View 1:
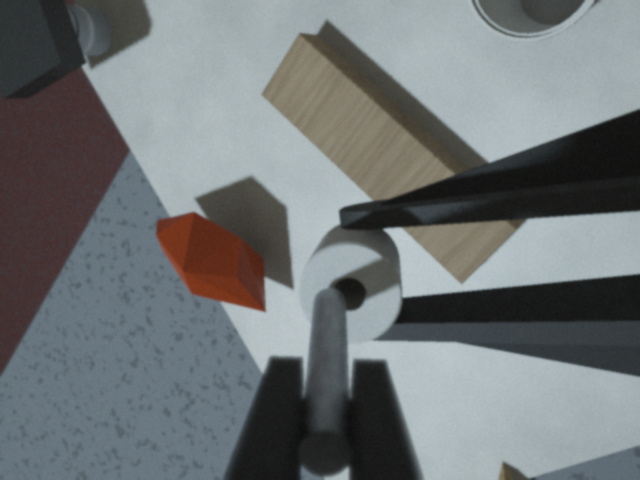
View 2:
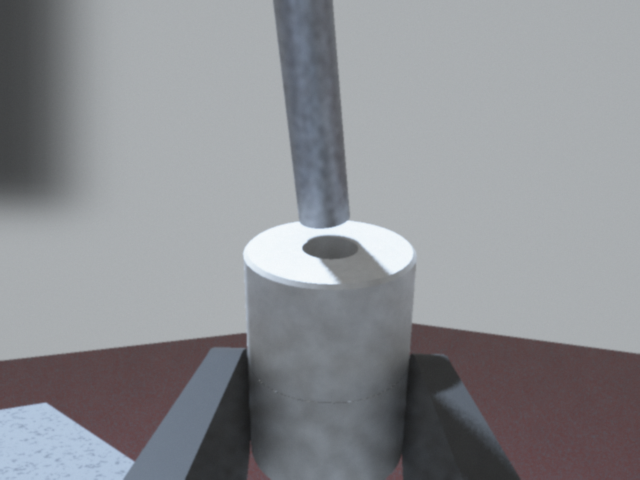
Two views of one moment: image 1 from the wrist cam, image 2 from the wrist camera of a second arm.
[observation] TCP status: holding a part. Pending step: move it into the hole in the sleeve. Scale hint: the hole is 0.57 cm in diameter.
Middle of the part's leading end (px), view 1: (329, 303)
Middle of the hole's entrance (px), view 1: (349, 294)
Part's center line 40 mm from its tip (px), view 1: (325, 452)
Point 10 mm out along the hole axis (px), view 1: (344, 312)
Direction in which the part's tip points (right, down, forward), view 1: [0.03, -0.27, 0.96]
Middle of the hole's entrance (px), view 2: (330, 247)
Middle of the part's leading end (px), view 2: (324, 218)
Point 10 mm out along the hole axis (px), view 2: (331, 150)
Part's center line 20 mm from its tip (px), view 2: (304, 15)
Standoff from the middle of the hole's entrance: 2.1 mm
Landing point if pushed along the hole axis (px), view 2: (324, 236)
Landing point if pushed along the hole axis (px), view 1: (330, 300)
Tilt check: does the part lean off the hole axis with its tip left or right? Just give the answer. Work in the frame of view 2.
Right
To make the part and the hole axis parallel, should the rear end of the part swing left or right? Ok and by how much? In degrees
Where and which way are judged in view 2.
Right, 6 degrees
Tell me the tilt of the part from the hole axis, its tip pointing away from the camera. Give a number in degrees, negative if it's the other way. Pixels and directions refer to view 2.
4
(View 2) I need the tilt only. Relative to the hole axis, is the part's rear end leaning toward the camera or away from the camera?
Toward
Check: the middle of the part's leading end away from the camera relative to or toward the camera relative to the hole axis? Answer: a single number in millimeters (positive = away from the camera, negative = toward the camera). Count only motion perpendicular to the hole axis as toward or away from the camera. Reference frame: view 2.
3.1
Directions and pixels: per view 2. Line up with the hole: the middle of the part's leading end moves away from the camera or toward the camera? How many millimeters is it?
Toward, 3.1 mm
